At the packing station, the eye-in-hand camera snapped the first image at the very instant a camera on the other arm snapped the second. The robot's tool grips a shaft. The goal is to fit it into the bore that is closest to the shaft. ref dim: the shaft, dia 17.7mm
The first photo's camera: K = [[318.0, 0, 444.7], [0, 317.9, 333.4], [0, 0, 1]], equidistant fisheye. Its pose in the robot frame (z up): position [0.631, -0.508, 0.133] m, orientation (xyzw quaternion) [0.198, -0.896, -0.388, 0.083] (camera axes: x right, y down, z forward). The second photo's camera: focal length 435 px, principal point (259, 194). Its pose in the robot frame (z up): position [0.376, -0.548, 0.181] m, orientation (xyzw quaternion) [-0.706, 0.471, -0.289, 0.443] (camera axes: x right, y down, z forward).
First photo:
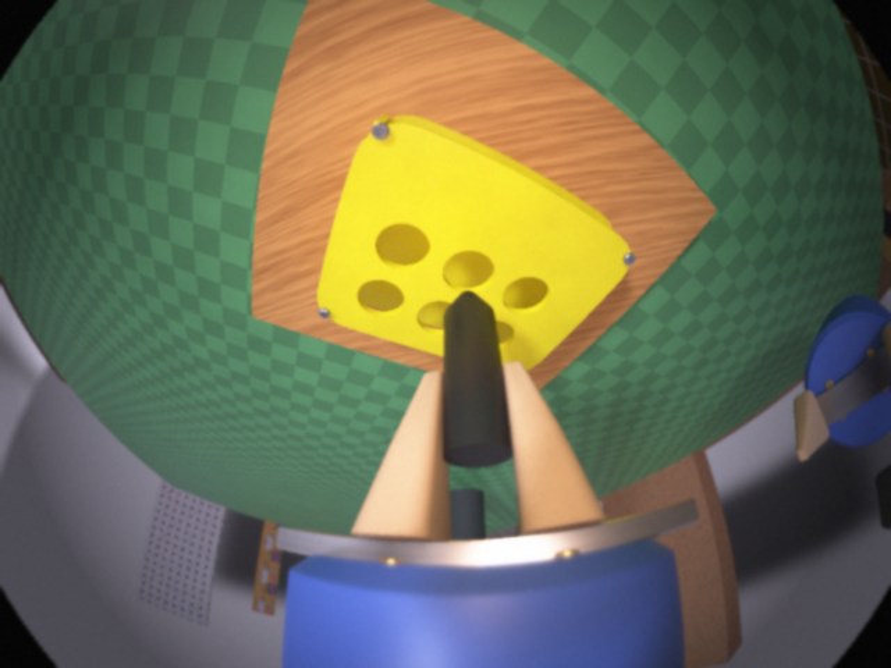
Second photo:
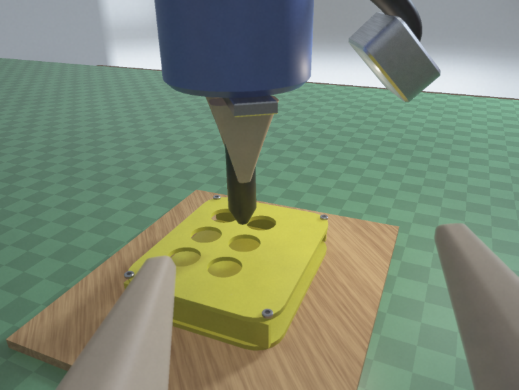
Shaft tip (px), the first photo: (467, 297)
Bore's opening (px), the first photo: (468, 272)
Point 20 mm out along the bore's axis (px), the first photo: (471, 305)
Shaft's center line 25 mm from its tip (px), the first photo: (471, 349)
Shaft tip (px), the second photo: (242, 222)
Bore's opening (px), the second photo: (244, 242)
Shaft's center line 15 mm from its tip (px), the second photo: (242, 200)
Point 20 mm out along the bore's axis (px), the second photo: (243, 215)
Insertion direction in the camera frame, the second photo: [0.01, 0.90, 0.44]
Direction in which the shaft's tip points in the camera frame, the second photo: [0.02, 0.90, 0.44]
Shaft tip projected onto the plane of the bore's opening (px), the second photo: (243, 242)
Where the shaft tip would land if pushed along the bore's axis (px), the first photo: (466, 273)
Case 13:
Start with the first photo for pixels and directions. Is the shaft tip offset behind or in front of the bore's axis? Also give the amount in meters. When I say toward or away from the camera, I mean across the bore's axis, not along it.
0.0004 m behind
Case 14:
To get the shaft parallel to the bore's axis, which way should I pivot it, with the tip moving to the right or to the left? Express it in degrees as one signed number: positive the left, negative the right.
0
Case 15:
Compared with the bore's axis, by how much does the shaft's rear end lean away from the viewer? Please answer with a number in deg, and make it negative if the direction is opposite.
0
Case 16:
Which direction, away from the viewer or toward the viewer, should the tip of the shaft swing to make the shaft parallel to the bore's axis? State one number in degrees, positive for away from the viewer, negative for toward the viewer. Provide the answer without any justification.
0
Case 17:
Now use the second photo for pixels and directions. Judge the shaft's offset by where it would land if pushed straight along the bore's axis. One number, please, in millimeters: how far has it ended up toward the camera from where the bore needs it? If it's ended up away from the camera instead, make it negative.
-1.1 mm
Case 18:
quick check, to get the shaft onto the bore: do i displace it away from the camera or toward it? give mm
toward the camera, 1.1 mm
